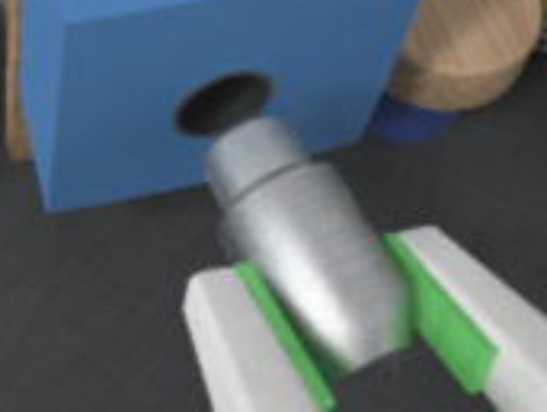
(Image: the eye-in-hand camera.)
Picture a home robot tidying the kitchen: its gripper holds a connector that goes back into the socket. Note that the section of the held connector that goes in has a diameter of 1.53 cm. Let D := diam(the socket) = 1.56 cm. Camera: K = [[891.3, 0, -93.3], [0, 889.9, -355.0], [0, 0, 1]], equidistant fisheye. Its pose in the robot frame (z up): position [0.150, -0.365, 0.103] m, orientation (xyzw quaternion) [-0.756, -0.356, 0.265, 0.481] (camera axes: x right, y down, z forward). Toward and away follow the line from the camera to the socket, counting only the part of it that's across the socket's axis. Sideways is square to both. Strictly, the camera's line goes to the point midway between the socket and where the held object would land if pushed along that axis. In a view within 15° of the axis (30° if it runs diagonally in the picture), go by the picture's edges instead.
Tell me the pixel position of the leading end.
(241, 136)

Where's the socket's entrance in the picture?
(223, 105)

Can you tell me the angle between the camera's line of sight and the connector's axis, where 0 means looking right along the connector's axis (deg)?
63

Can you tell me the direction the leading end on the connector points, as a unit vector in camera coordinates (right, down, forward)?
[-0.17, -0.38, 0.91]

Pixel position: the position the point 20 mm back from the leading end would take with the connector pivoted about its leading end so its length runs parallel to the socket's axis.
(284, 238)

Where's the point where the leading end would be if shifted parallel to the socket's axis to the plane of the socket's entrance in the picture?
(225, 100)

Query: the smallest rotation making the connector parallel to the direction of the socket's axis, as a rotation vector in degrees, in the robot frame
[0, 0, -5]

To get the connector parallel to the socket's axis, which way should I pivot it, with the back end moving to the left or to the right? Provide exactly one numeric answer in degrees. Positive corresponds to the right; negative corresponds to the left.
-5

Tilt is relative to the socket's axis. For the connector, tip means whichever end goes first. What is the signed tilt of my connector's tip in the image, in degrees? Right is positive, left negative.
-5°

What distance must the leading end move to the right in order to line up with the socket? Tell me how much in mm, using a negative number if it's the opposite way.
-0.6

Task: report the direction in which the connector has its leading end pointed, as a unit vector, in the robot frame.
[-0.89, 0.46, 0.00]

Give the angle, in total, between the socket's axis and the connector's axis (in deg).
5
